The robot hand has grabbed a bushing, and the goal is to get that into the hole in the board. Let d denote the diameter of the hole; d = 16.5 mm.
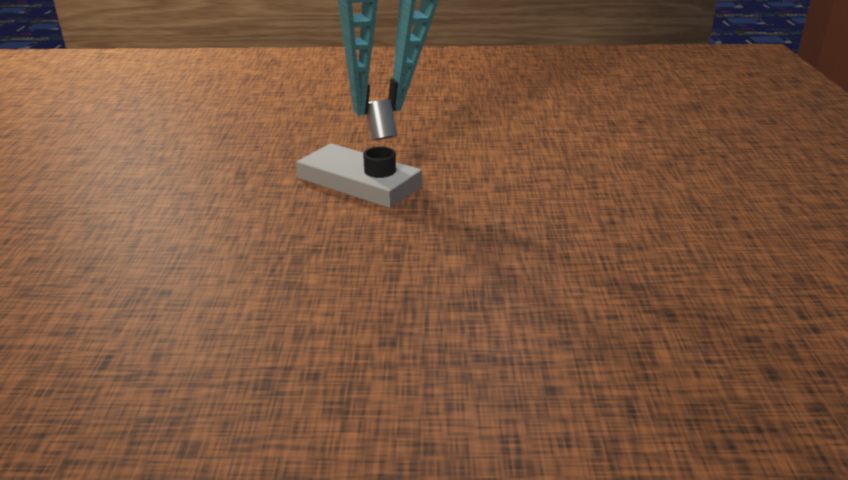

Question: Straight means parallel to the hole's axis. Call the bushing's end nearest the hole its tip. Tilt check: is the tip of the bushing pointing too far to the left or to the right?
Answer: right
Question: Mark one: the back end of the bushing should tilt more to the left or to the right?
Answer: right
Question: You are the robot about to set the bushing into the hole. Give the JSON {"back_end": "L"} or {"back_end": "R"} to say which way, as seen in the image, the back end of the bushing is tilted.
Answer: {"back_end": "L"}
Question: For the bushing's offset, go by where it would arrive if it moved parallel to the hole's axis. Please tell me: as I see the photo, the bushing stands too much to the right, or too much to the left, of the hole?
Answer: Too much to the right
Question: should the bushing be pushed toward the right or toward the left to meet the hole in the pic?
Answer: toward the left
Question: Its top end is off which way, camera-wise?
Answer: Away from the camera.
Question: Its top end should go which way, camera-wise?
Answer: Toward the camera.
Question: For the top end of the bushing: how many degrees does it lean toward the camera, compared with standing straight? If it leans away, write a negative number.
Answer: -29°
